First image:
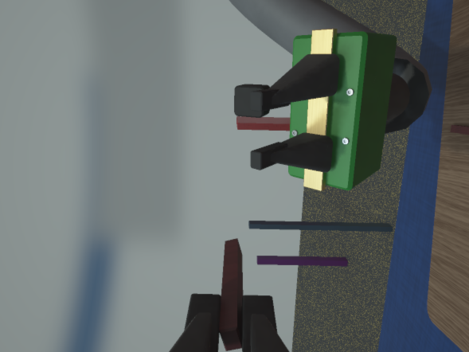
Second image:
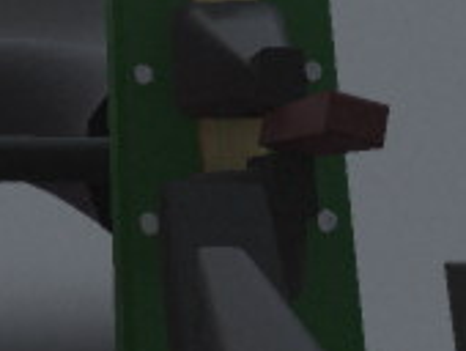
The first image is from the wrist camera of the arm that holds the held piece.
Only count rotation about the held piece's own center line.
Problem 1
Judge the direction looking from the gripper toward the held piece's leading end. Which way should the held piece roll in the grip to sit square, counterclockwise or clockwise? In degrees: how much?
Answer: 16° clockwise

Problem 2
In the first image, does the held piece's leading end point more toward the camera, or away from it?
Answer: away

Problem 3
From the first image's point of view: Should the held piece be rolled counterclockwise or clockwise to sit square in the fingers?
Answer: clockwise

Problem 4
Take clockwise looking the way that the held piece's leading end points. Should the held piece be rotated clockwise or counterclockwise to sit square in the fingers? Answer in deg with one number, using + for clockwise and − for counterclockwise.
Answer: +16

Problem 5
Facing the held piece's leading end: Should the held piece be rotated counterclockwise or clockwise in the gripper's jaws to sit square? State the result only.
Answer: counterclockwise
